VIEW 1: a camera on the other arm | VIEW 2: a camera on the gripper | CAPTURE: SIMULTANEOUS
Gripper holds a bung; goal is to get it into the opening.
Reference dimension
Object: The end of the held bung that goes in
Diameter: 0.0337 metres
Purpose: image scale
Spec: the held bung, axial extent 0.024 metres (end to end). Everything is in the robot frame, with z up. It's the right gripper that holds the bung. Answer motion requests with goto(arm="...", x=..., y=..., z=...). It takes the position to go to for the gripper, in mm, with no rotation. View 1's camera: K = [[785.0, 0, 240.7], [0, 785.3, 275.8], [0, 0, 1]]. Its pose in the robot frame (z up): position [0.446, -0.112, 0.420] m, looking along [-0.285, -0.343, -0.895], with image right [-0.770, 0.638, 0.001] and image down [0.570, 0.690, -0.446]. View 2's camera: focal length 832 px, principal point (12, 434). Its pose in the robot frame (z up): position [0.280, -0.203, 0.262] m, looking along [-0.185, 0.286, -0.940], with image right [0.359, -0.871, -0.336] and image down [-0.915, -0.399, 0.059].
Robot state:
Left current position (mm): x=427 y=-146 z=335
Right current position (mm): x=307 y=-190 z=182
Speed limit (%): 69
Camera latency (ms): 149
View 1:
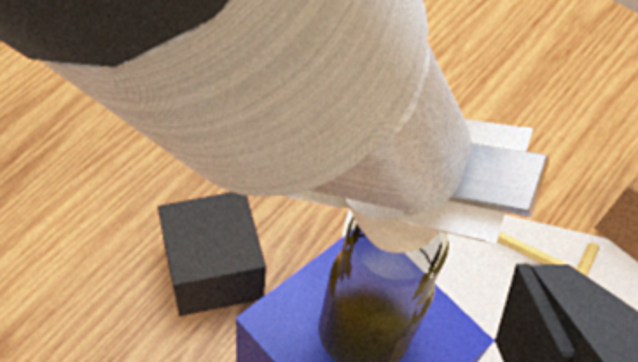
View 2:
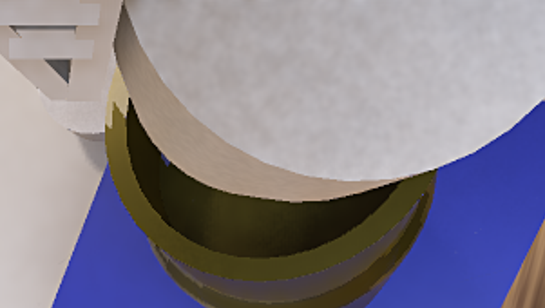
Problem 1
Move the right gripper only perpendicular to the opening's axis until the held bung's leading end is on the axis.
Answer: goto(arm="right", x=306, y=-190, z=182)
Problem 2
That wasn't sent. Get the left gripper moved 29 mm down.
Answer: goto(arm="left", x=427, y=-146, z=306)
